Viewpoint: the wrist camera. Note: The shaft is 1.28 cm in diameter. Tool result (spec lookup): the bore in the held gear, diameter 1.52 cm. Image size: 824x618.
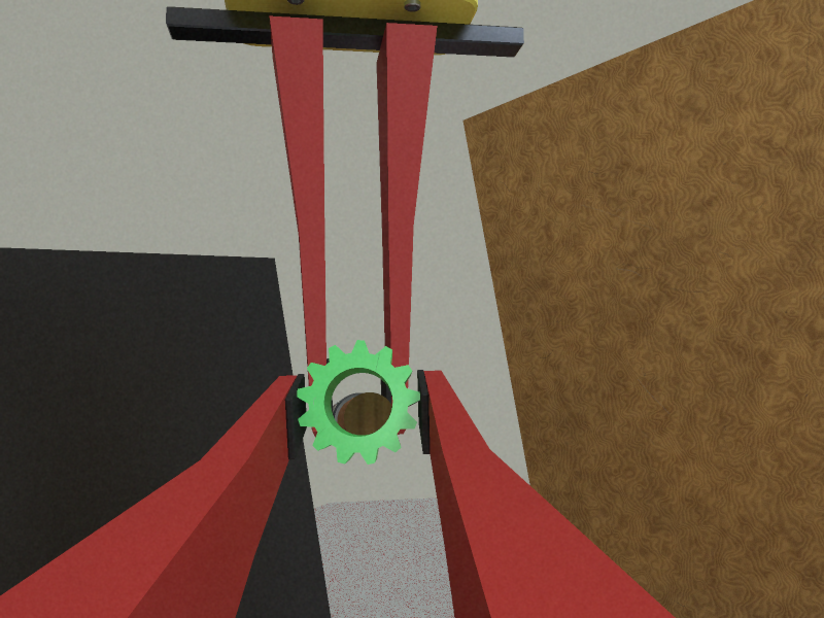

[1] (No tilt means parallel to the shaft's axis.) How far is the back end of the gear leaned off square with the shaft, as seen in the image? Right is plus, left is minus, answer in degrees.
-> -8°
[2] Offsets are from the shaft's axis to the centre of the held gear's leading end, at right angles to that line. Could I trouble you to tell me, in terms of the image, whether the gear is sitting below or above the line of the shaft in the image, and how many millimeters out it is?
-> Above, 3.4 mm
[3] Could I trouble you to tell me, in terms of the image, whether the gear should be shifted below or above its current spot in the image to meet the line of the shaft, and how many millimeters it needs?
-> Below, 3.4 mm
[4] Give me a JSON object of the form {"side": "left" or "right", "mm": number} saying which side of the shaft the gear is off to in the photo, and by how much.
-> {"side": "left", "mm": 2.2}
